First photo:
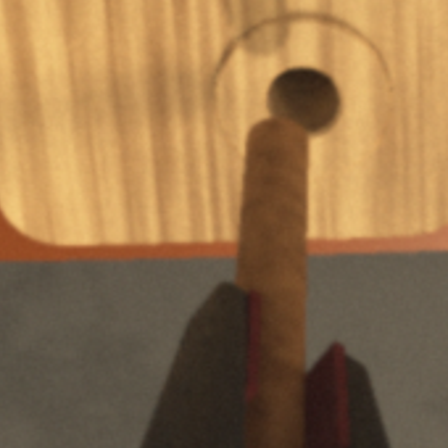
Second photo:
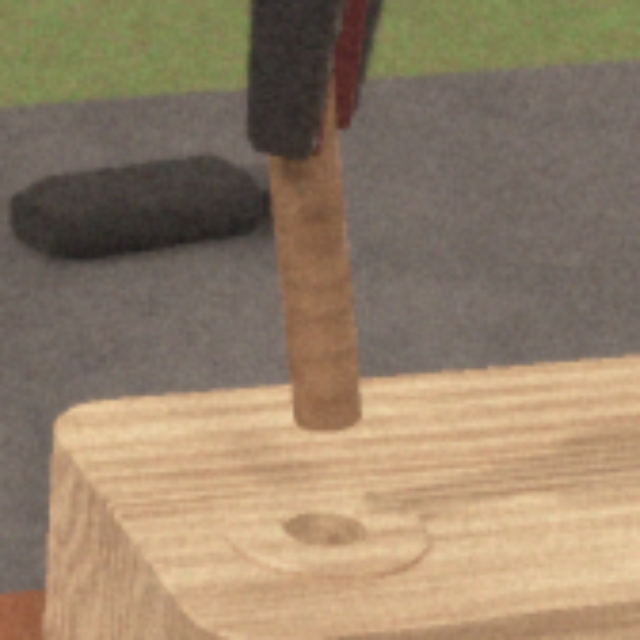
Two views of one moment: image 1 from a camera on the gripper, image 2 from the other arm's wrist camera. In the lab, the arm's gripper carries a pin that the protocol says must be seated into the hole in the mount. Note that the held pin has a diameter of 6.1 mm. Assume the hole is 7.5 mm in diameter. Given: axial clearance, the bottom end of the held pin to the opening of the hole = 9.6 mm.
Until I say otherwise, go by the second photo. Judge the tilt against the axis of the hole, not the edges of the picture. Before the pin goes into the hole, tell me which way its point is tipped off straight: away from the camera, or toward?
Away

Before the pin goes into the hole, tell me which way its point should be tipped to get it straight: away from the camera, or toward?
Toward

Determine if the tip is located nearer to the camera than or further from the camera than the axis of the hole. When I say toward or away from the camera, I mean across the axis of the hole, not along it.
further

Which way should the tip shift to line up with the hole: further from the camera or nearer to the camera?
nearer

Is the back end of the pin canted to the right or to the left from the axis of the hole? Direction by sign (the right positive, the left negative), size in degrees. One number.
-9.1

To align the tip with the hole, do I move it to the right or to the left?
right

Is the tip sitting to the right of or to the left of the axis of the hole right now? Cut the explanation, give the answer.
left
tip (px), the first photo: x=277, y=143
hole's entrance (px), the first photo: x=302, y=102
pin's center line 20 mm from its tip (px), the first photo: x=270, y=282
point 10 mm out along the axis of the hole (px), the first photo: x=299, y=146
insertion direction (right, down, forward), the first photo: [-0.03, -0.41, 0.91]
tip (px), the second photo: x=328, y=416
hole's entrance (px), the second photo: x=326, y=525
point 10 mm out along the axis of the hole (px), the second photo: x=335, y=421
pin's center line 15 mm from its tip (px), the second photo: x=313, y=261
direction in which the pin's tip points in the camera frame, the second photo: [0.06, 0.91, 0.41]
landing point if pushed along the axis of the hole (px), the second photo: x=320, y=515
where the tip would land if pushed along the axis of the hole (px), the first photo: x=282, y=101

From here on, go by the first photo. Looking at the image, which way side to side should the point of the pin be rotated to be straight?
Right

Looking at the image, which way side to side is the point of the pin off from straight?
Left
